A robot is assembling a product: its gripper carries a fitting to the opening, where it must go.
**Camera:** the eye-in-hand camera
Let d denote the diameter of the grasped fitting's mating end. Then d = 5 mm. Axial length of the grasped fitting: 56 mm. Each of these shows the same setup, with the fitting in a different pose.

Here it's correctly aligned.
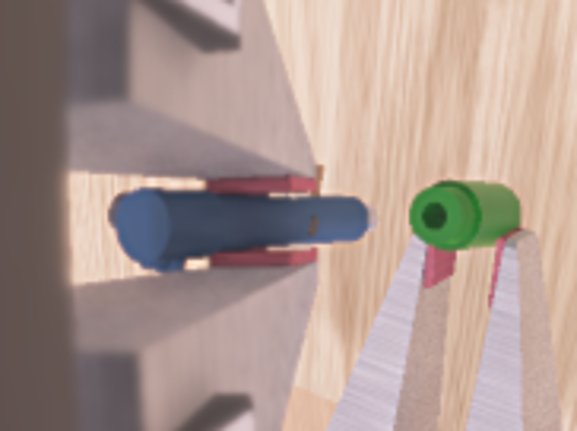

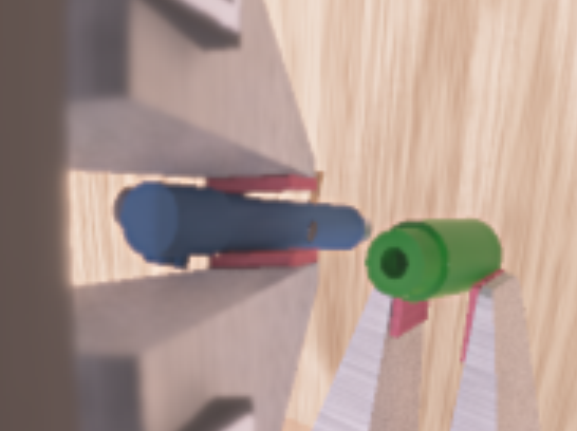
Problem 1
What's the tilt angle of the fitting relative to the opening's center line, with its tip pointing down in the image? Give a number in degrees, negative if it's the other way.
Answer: 2
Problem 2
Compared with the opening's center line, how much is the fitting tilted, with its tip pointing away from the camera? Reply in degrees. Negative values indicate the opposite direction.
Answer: 4
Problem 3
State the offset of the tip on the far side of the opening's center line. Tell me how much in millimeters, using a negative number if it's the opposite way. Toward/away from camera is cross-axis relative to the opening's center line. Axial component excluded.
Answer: 5.4
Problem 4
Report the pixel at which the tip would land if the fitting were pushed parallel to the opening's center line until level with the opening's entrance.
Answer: (364, 228)

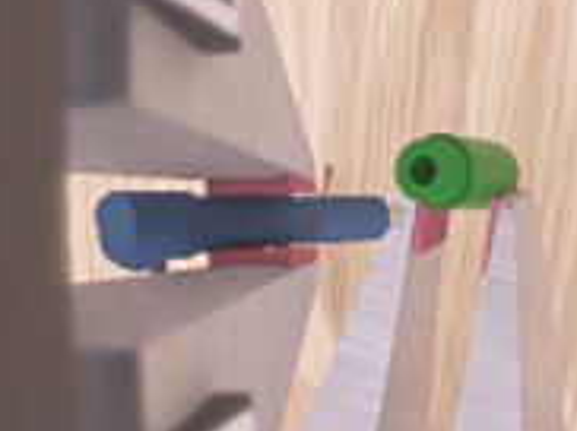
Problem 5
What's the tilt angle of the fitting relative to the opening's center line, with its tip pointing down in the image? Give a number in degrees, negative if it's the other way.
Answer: -1
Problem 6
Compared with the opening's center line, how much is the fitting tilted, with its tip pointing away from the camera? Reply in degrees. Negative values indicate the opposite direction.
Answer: -12
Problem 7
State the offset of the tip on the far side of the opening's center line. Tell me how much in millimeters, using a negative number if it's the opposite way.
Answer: -0.8
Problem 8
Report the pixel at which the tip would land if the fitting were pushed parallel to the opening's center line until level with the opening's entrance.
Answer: (426, 216)

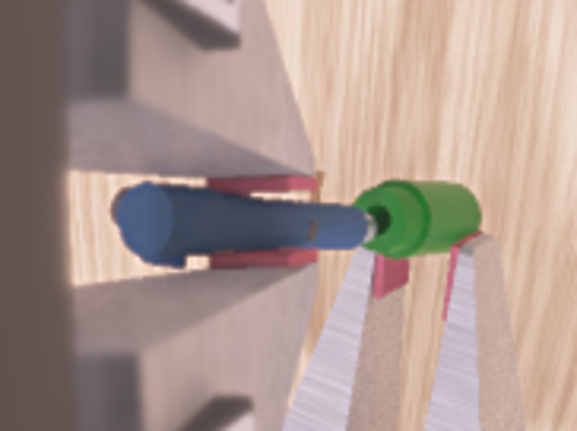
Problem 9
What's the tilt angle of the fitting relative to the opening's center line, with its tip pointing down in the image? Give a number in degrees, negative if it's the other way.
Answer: 3
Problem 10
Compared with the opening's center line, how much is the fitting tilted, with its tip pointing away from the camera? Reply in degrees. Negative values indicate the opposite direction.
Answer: 1
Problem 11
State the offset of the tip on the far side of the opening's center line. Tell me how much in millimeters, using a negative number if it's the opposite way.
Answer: 0.2
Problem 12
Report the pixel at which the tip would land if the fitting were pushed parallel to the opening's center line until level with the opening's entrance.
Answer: (376, 227)

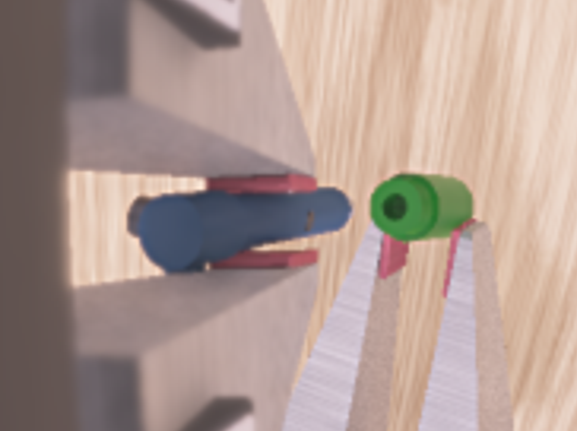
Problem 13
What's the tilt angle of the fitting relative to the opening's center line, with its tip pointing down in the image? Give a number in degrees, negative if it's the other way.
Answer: -3
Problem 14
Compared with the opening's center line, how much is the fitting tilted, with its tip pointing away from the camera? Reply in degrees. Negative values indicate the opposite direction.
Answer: 4
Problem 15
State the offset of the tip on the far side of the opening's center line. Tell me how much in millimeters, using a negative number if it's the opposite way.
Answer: -2.3
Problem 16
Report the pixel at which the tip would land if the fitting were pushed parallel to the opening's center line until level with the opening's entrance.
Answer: (405, 207)
